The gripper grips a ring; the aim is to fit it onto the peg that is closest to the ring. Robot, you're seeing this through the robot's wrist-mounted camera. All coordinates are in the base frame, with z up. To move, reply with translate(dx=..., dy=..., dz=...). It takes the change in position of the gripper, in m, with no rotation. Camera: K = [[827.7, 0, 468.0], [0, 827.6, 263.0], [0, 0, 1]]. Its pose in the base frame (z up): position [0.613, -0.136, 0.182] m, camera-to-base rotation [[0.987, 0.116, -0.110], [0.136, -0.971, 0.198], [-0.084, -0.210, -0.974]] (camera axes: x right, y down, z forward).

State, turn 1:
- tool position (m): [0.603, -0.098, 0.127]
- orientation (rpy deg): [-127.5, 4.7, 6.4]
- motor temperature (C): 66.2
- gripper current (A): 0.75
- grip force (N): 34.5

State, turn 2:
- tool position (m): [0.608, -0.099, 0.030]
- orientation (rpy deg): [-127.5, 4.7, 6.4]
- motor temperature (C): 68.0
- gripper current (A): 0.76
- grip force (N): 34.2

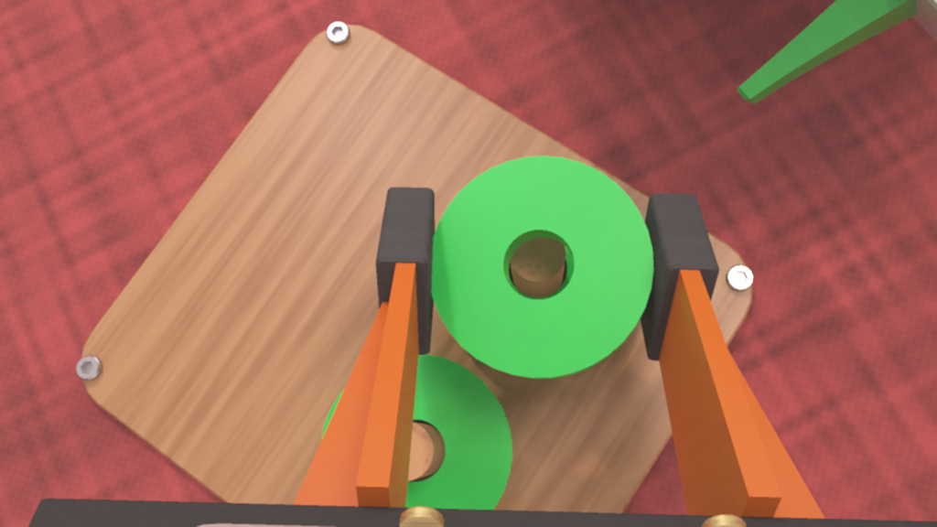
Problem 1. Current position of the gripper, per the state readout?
[0.608, -0.099, 0.030]

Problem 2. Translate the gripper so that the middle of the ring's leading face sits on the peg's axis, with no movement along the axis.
translate(dx=-0.001, dy=0.005, dz=0.000)

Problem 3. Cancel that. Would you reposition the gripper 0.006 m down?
translate(dx=0.000, dy=0.000, dz=-0.006)
